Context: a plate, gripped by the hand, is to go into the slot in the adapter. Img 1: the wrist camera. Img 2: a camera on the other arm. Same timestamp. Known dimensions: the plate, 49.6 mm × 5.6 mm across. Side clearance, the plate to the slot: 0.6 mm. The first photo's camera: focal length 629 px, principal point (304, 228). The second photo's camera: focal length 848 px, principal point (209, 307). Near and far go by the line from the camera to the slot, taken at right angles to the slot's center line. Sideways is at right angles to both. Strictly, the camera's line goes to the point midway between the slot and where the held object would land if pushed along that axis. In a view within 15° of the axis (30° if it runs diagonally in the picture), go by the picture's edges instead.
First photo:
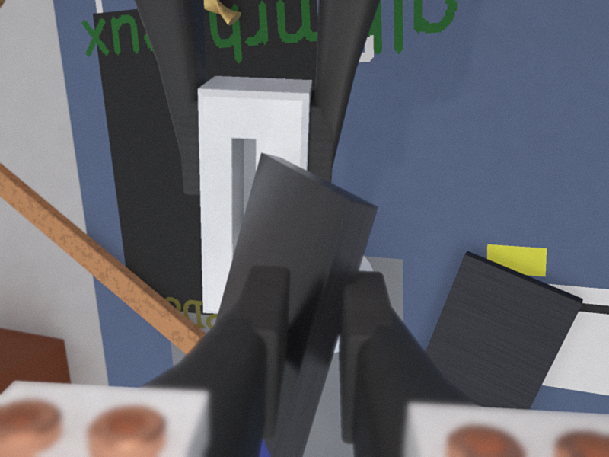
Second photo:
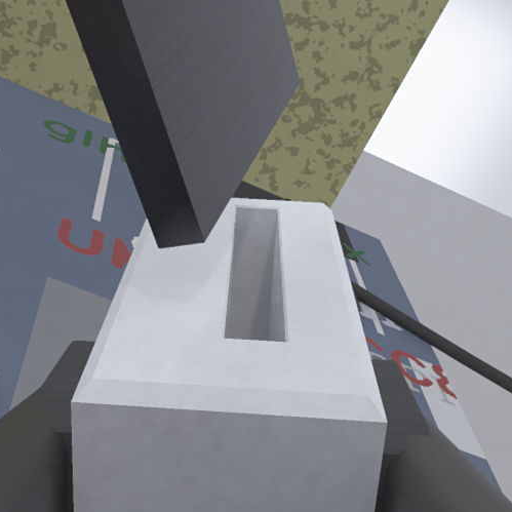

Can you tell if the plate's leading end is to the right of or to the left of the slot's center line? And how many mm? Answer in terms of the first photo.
right, 2.7 mm
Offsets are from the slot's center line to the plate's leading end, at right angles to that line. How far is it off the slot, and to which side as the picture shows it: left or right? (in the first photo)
2.7 mm to the right
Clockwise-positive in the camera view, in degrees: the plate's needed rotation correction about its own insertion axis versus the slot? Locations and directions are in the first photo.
-15.2°
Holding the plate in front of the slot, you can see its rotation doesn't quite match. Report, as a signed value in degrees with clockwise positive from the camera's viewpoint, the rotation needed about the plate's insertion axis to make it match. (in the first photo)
-15.2 degrees
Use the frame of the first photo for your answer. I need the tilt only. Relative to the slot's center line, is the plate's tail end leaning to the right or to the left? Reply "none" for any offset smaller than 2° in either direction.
right
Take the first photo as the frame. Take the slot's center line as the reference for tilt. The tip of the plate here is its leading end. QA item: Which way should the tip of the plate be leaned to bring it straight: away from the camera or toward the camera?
The tip should be leaned 13.1° toward the camera.
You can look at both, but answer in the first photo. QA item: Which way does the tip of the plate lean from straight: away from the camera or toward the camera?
The tip leans 13.1° away from the camera.
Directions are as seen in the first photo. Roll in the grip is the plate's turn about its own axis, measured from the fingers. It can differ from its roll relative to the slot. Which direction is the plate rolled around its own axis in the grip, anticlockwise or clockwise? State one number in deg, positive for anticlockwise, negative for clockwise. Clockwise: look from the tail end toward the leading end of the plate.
-14.0
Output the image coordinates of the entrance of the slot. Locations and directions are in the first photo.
(243, 223)
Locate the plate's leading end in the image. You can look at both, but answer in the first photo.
(247, 242)
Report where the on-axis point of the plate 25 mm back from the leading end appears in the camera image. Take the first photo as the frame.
(269, 269)
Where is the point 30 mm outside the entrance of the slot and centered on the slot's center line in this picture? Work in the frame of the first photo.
(227, 265)
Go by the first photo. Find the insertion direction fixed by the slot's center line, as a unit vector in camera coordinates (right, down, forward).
[0.04, -0.36, 0.93]
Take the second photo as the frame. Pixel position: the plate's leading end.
(241, 153)
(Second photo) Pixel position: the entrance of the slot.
(256, 259)
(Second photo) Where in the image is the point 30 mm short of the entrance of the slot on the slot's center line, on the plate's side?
(271, 32)
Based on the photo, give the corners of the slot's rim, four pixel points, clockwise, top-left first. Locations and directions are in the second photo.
(236, 205), (277, 207), (286, 340), (223, 337)
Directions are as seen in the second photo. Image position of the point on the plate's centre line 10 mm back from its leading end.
(219, 80)
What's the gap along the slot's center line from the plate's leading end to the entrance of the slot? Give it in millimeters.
14.7 mm
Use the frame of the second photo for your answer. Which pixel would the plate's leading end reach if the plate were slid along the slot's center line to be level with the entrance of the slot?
(235, 258)
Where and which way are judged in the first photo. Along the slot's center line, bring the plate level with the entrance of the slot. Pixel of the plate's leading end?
(253, 223)
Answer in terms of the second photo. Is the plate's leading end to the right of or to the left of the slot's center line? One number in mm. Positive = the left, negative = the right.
2.9
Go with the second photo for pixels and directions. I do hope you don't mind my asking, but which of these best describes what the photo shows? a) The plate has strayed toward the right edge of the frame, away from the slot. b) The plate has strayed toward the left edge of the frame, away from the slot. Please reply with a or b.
b
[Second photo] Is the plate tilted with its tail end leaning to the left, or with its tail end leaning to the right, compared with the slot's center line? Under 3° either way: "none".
left
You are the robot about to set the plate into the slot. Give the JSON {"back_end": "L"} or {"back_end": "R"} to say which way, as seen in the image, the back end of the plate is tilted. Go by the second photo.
{"back_end": "L"}
